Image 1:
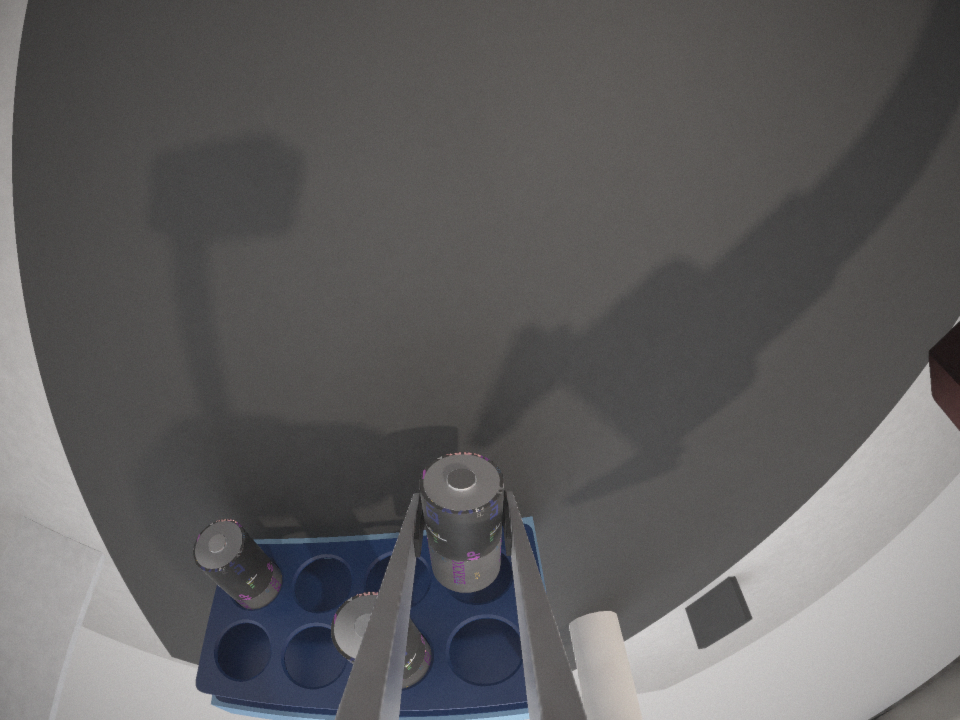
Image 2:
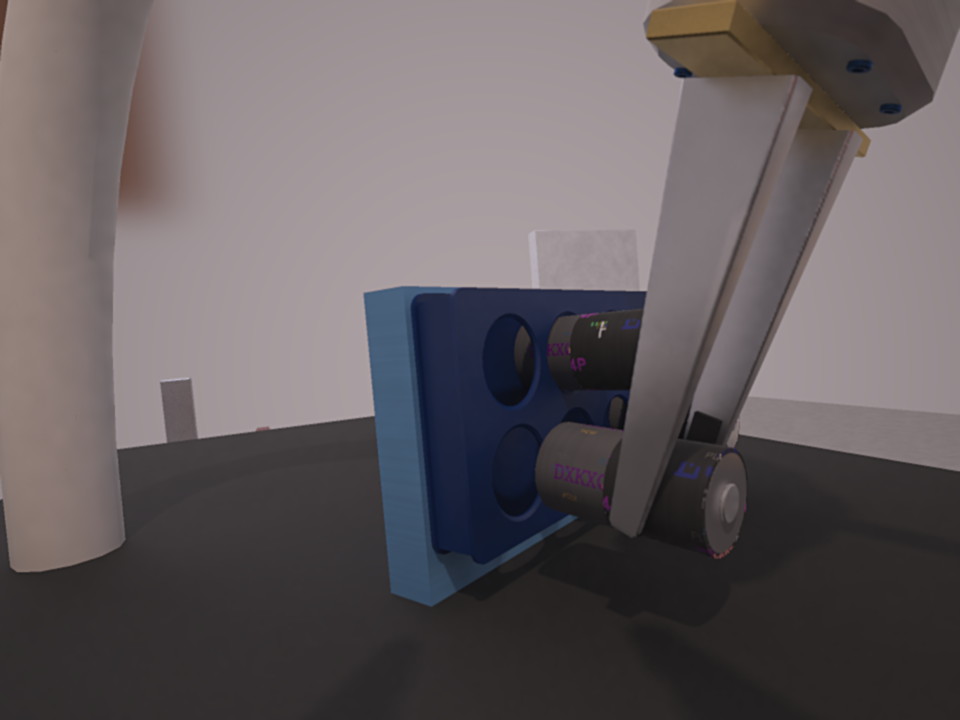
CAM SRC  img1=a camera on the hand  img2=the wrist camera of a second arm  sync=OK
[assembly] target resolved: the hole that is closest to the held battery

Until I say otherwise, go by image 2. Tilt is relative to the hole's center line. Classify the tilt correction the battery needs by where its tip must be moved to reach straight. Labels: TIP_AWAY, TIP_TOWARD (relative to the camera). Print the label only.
TIP_TOWARD

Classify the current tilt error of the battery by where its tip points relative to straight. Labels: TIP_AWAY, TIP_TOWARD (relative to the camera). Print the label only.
TIP_AWAY

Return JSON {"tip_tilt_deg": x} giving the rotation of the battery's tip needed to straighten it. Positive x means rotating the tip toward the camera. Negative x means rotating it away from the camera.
{"tip_tilt_deg": 5}

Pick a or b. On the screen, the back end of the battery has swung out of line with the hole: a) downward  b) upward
a

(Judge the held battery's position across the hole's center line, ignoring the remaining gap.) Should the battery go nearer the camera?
Yes

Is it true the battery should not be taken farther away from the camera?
Yes

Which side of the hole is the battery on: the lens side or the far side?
the far side

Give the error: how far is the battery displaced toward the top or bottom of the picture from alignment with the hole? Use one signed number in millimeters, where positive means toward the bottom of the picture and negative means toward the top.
-3.9 mm

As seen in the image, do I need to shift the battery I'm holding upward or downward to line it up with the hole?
downward
